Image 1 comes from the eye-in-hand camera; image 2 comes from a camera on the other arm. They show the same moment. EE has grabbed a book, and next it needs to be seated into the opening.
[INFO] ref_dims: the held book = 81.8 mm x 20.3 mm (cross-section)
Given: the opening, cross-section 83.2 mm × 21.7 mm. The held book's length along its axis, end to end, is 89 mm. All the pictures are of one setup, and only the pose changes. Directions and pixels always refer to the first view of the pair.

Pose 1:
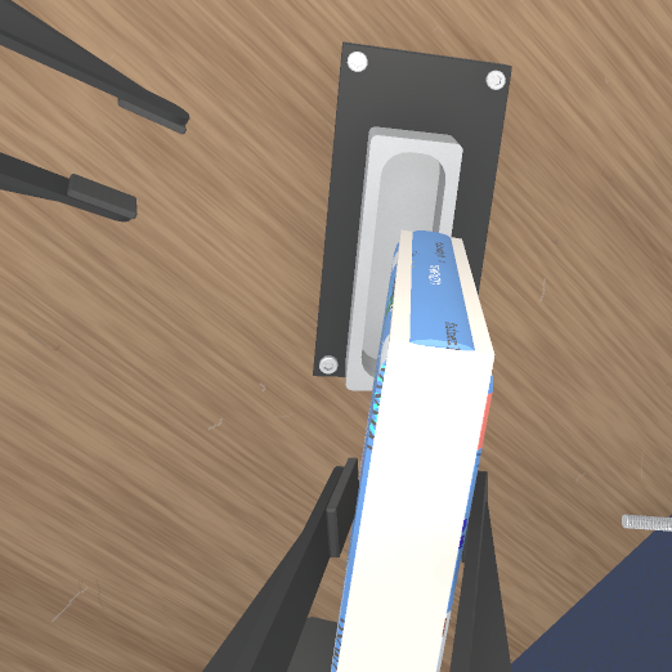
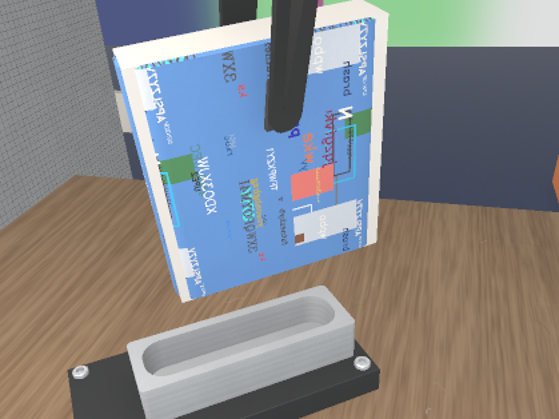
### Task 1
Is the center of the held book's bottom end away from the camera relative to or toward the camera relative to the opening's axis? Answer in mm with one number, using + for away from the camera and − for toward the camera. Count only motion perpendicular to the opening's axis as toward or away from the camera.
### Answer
+17
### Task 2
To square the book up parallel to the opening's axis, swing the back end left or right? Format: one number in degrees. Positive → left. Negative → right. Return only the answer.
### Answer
-5
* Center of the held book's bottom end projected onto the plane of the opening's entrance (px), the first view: (402, 317)

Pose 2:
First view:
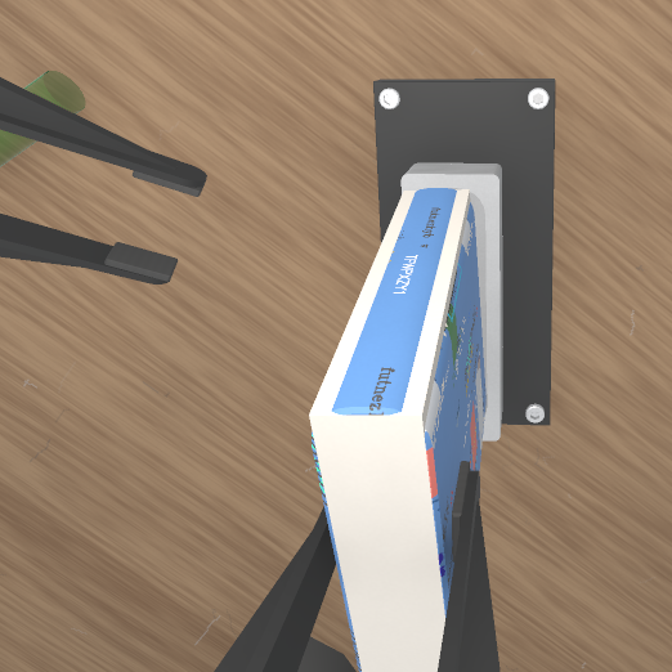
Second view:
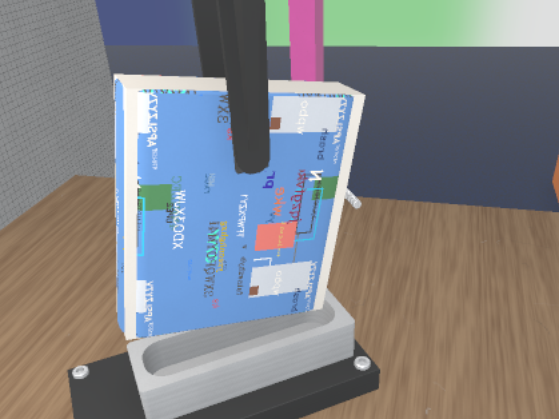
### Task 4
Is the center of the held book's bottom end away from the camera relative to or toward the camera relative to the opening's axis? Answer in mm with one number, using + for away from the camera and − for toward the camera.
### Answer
-7
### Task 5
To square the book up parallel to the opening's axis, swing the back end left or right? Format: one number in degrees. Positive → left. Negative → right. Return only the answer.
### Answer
+3
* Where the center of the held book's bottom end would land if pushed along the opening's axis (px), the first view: (452, 294)

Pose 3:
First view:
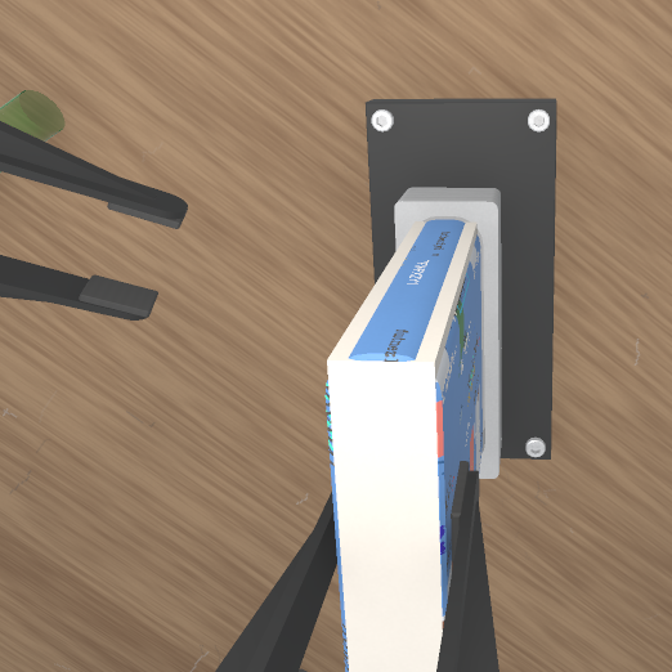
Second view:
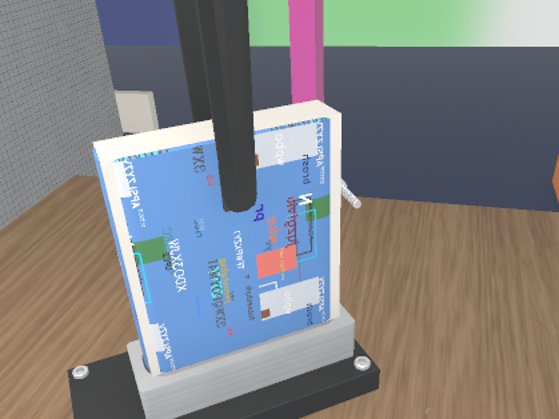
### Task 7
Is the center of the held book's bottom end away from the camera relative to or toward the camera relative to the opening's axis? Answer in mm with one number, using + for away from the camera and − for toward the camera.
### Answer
0
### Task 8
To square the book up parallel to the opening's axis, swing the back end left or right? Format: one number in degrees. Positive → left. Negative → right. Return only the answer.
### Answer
0
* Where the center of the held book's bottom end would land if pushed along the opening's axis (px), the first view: (449, 346)

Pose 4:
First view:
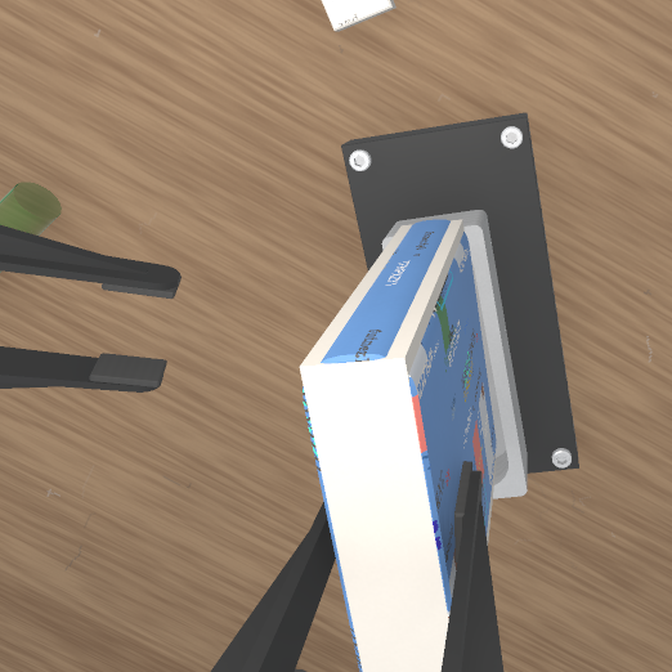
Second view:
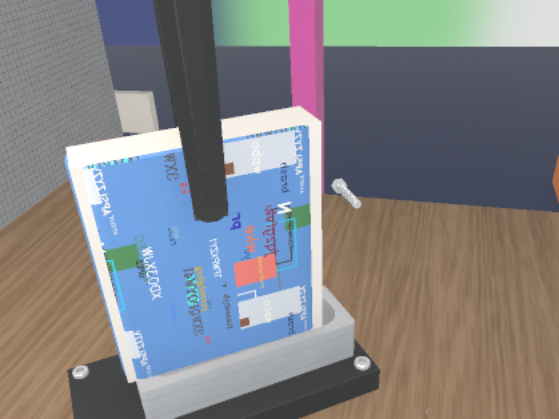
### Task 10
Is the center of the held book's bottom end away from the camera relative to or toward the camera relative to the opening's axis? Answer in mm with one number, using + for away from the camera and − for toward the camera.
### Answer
-8
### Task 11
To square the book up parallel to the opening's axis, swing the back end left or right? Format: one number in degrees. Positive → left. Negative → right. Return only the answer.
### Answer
0
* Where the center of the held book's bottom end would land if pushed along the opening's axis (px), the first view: (450, 346)

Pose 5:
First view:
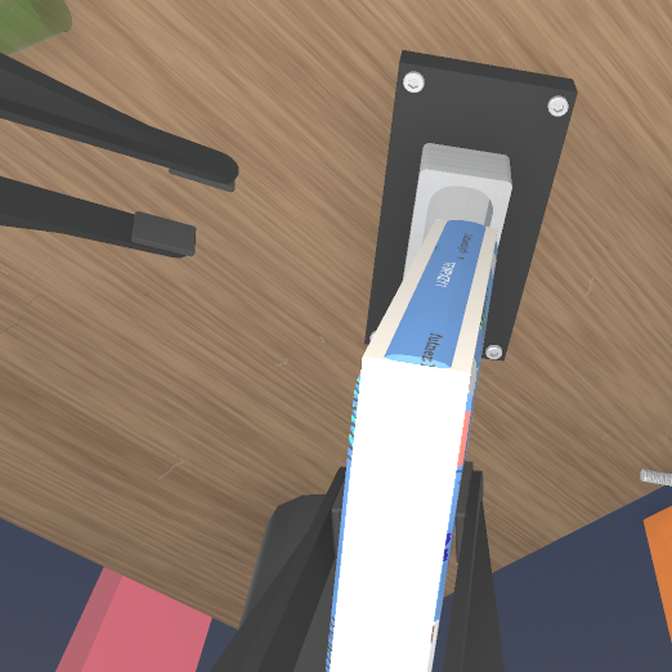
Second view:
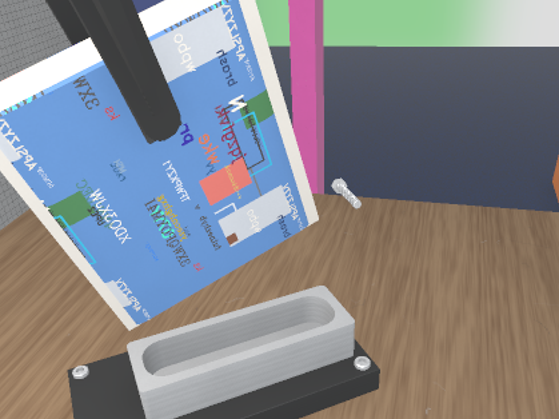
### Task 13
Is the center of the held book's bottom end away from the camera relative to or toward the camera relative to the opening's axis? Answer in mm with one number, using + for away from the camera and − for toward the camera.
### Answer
-6
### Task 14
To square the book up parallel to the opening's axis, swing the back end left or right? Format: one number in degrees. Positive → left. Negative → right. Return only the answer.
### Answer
-6
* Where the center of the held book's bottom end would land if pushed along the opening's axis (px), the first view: (452, 272)
